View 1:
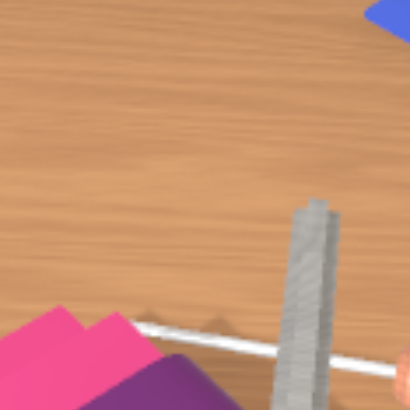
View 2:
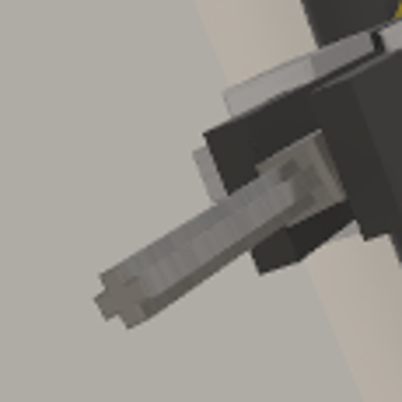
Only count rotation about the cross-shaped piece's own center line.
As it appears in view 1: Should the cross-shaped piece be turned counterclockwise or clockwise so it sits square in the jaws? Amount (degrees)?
counterclockwise, 7°

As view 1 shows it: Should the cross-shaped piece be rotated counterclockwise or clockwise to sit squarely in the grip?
counterclockwise
